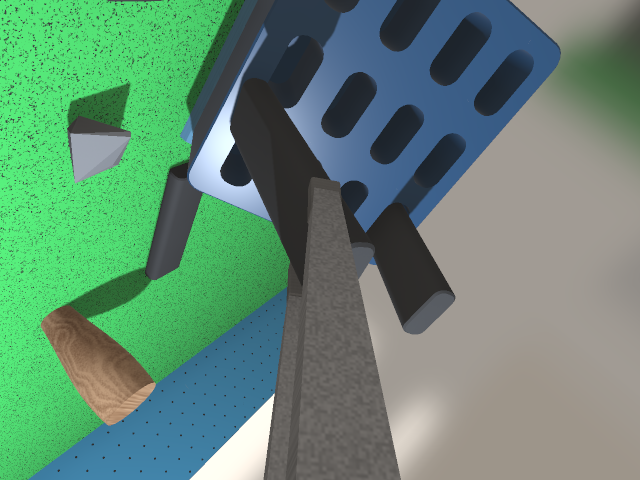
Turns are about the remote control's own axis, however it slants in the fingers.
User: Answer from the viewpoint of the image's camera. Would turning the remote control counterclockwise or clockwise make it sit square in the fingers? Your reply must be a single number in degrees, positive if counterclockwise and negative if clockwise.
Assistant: 11
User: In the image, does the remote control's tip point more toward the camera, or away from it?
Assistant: away
